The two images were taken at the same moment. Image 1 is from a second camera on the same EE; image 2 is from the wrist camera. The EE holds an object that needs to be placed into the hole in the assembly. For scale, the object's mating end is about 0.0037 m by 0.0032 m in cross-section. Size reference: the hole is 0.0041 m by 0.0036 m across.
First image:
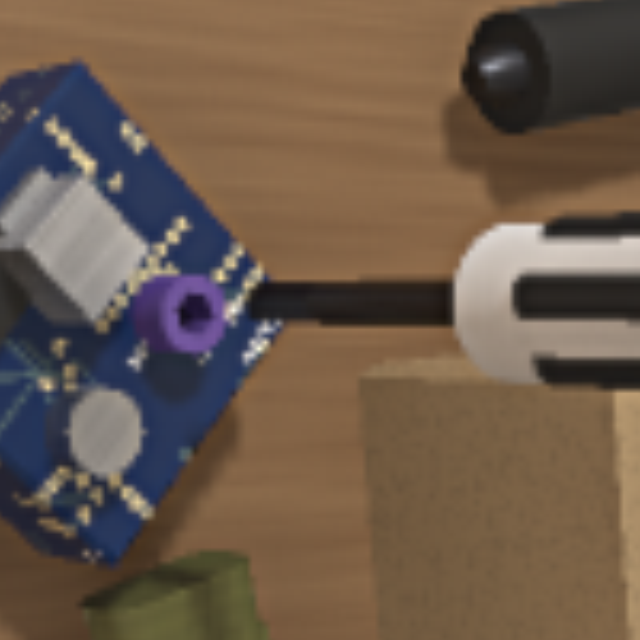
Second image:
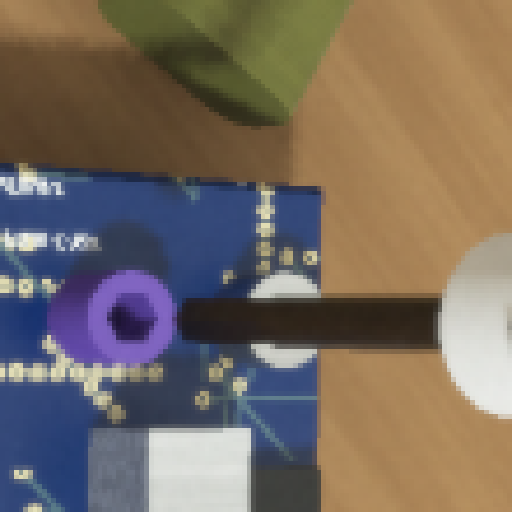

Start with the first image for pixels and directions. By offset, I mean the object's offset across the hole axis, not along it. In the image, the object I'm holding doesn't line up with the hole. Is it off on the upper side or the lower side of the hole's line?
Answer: upper

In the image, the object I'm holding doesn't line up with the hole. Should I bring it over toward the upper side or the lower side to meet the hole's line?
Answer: lower

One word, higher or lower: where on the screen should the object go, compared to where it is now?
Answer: lower
